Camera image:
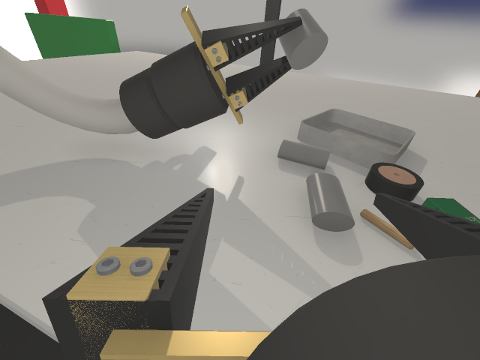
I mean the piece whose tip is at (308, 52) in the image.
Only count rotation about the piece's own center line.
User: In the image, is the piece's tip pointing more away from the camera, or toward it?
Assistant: toward

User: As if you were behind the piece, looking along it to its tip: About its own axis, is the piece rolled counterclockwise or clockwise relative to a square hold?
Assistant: clockwise
